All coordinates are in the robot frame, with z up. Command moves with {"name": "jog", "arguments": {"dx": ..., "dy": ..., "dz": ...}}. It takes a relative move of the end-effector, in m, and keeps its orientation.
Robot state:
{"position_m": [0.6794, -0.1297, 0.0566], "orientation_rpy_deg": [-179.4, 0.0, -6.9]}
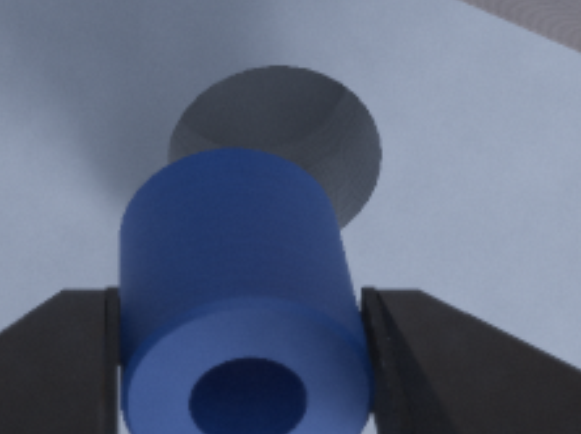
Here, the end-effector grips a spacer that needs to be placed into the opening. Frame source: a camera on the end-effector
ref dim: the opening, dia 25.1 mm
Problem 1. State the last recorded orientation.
[-179.4, 0.0, -6.9]
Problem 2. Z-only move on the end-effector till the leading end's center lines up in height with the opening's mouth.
{"name": "jog", "arguments": {"dx": 0.0000, "dy": 0.0000, "dz": -0.0102}}
